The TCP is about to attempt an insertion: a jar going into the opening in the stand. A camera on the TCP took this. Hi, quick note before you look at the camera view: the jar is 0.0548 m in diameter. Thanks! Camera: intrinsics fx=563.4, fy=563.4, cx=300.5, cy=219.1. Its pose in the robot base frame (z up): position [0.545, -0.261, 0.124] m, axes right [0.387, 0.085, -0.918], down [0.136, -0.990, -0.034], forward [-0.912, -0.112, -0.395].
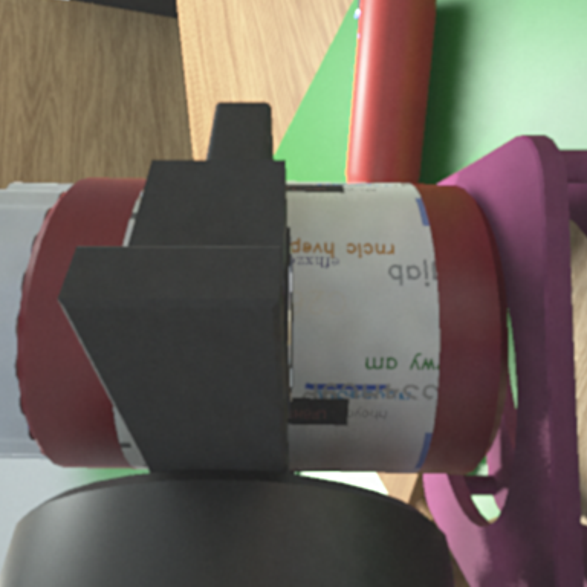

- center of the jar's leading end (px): (460, 323)
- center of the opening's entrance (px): (459, 357)
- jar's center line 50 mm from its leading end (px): (209, 318)
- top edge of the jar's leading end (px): (455, 199)
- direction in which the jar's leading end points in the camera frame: [1.00, 0.02, 0.01]
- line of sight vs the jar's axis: 74°
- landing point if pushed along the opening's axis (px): (467, 323)
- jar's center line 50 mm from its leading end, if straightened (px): (209, 323)

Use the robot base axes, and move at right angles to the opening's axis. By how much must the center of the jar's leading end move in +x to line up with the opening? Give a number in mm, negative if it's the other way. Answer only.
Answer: -4

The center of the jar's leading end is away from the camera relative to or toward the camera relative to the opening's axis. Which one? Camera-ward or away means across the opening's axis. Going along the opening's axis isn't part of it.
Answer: toward

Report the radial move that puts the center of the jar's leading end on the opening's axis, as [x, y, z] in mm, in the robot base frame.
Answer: [-3.8, -8.6, -2.4]

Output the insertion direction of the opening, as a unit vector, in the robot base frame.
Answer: [0.39, 0.08, -0.92]

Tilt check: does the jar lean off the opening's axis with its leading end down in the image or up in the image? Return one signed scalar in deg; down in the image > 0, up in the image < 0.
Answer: 1

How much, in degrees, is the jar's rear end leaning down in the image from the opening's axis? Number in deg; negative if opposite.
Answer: -1

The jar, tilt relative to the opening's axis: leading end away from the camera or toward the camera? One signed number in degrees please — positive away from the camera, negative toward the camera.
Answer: 1

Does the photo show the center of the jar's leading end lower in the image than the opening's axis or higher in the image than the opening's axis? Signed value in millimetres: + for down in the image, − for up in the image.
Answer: -7
